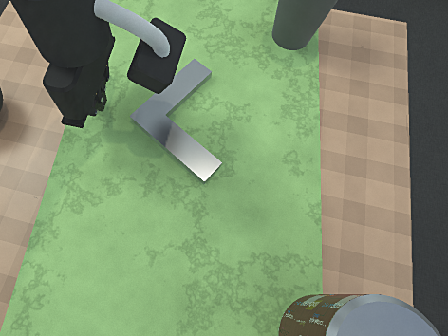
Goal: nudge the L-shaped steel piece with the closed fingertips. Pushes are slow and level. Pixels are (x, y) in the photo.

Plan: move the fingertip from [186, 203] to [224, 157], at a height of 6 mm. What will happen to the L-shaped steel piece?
It slides, and turns counterclockwise by about 25° (seen from above).
